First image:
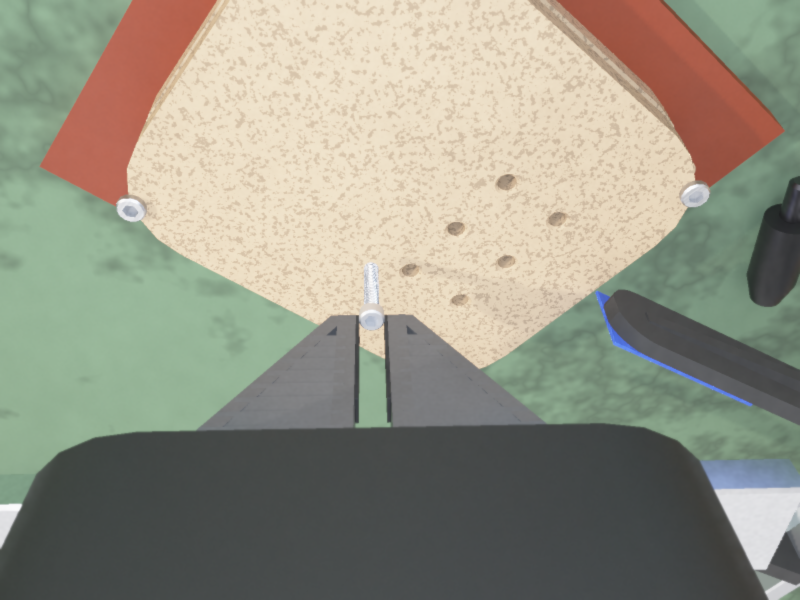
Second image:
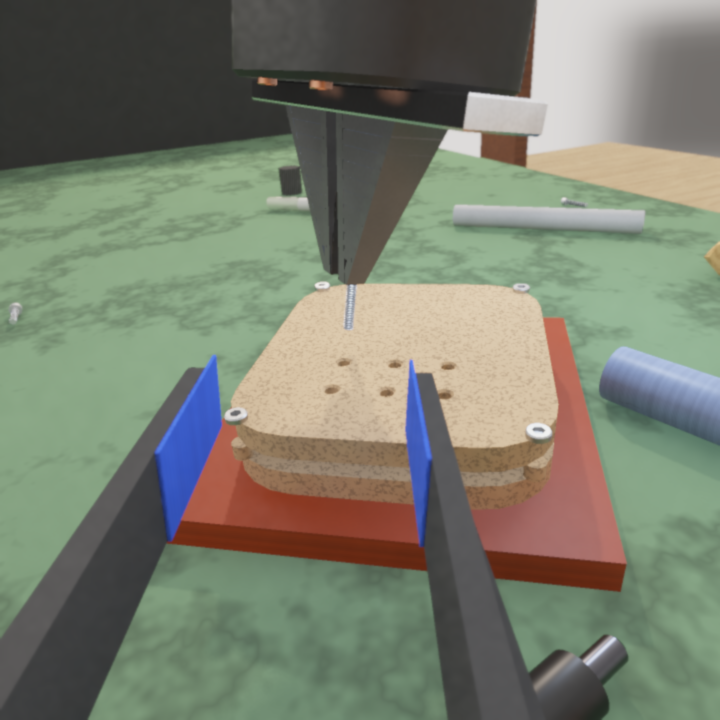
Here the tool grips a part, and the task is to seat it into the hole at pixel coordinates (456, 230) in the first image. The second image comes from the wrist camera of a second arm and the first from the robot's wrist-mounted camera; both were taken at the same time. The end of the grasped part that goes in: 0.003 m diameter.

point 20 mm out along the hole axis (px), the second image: [391, 296]
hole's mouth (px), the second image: [394, 363]
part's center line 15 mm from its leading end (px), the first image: [371, 311]
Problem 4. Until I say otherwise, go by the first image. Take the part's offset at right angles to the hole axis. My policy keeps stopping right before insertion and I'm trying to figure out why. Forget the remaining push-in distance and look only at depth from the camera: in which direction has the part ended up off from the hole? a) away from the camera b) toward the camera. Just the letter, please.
a
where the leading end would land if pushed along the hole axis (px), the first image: [371, 250]
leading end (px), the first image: [371, 268]
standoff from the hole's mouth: 5.4 mm
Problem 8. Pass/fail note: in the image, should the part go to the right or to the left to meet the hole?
To the right
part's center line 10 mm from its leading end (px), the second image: [350, 296]
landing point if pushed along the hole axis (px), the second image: [349, 345]
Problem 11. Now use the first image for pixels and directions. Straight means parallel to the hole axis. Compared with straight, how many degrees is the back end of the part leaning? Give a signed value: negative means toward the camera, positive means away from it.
-9.6°
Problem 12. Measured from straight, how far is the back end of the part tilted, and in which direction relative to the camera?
9.6°, toward the camera
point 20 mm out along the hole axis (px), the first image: [465, 299]
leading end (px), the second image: [348, 328]
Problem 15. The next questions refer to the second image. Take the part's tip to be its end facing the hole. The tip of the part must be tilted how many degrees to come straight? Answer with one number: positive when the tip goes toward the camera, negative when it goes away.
-3.9°
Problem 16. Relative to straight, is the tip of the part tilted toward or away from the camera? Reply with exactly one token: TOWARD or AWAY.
TOWARD
